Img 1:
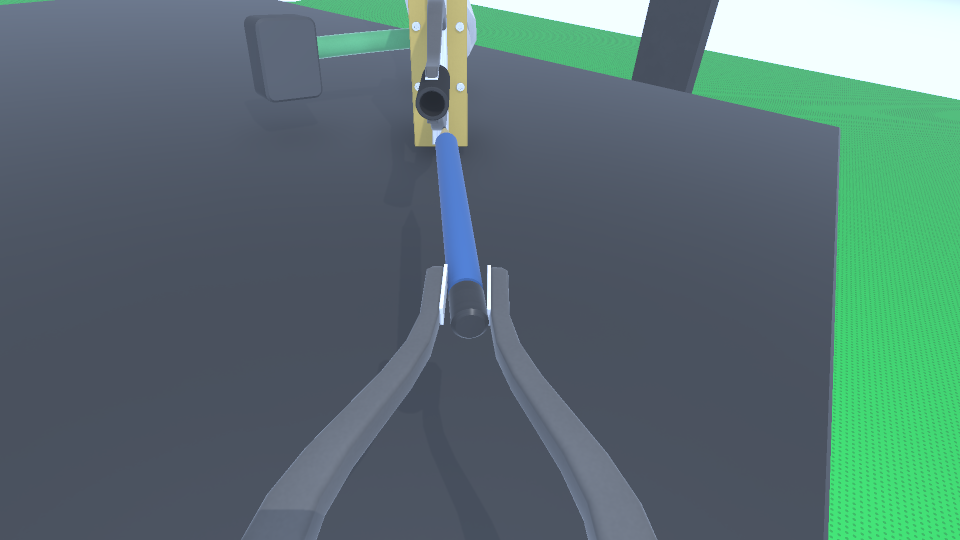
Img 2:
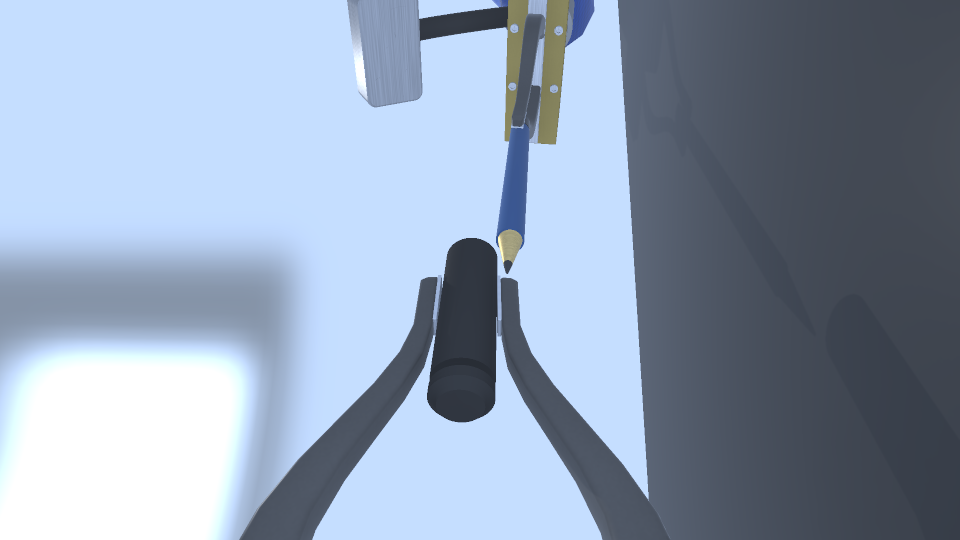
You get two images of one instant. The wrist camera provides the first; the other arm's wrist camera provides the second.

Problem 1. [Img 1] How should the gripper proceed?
Tilt the gripped component's rear end 4 degrees to the left and 3 degrees nearer to the camera, pivoting on its leading end. Shift the gripped component 6 mm to the left and 9 mm nearer to the camera. Then slide it straight in.

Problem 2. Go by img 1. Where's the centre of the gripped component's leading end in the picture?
(444, 127)

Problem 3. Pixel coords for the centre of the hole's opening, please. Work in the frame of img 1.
(432, 104)

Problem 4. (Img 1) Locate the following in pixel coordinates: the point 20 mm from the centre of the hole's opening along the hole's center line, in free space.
(430, 117)

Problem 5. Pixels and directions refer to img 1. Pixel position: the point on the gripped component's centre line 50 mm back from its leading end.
(450, 177)

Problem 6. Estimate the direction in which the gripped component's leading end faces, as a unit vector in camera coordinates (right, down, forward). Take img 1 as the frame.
[-0.11, -0.55, 0.83]

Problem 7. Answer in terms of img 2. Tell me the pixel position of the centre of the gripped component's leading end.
(507, 272)

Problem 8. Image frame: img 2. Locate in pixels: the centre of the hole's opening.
(472, 258)

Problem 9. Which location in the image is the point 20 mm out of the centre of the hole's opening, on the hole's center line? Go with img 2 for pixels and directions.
(475, 219)

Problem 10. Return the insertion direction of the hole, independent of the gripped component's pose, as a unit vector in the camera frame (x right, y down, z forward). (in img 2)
[-0.03, 0.58, -0.81]

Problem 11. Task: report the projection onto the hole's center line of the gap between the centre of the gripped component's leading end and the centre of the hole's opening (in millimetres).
0 mm

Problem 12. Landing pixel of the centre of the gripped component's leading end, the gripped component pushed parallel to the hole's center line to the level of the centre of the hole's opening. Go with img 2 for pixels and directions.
(507, 272)

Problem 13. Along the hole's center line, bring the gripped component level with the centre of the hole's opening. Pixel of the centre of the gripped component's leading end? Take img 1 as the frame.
(444, 127)
